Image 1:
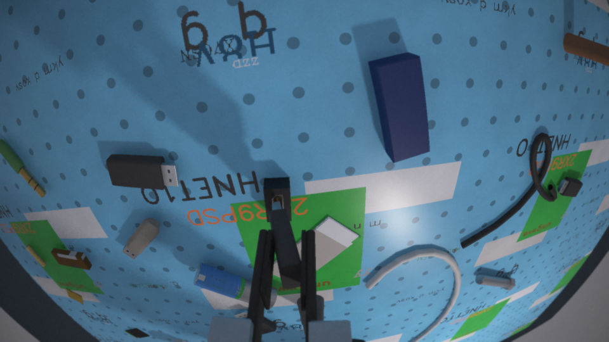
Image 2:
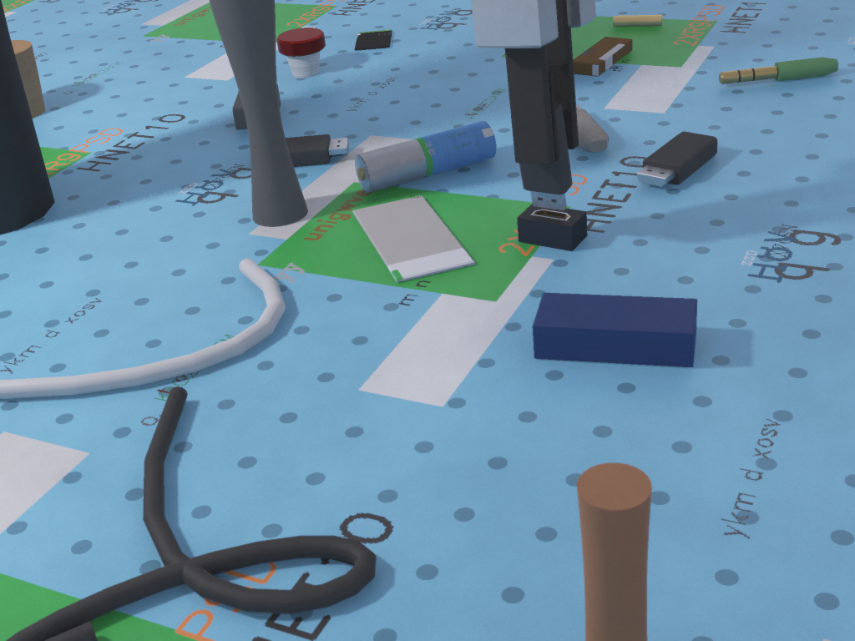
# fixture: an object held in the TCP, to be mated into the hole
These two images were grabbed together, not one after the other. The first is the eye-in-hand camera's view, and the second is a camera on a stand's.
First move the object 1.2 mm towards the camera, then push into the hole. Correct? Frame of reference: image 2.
No. Swing the object's tail end 5° right and 7° away from the camera, pivoting on its tip. Then make that move, and slide it straight in.
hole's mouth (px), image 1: [278, 206]
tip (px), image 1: [276, 211]
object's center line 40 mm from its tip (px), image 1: [289, 267]
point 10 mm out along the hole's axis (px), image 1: [278, 217]
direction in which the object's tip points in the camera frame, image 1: [-0.23, -0.54, 0.81]
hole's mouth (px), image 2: [551, 214]
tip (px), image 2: [550, 205]
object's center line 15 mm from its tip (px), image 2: [546, 174]
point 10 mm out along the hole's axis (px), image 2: [550, 192]
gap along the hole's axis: 3.3 mm
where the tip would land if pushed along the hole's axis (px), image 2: [551, 213]
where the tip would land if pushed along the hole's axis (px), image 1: [276, 207]
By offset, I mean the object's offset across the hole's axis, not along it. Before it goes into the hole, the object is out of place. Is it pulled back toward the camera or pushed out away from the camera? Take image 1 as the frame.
Pushed out
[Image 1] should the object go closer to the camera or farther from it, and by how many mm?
closer to the camera, 0.8 mm
